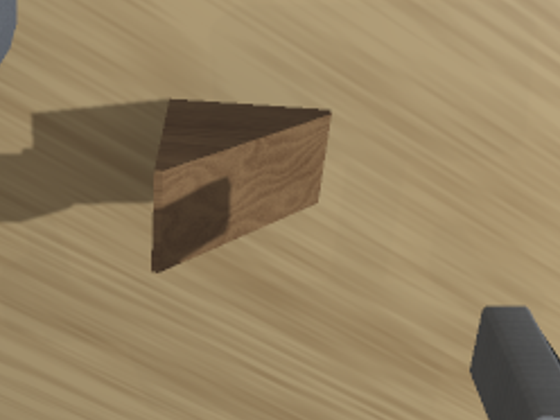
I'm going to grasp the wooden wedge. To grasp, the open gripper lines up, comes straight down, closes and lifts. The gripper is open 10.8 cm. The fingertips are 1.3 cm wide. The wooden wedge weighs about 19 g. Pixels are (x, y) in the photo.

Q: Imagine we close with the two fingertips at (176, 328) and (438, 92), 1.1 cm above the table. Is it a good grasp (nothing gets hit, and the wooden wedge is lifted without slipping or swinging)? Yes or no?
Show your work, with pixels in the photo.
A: Way in: clear.
The fingers overlap it by 0.5 cm from their tips.
They meet a corner or a slope.
That's too steep for friction to hold.
Answer: No
